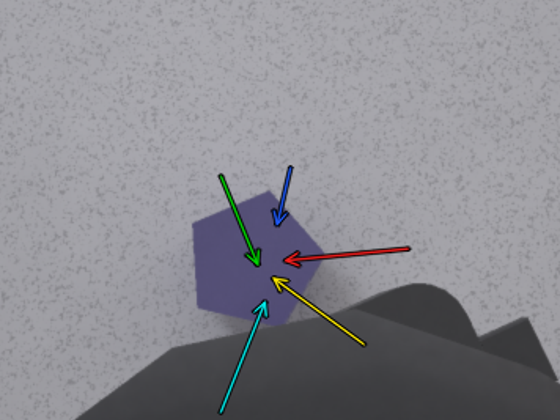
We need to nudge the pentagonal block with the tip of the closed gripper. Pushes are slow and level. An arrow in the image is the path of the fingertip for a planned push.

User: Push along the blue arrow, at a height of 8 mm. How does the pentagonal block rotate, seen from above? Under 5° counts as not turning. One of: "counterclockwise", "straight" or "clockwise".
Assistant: straight
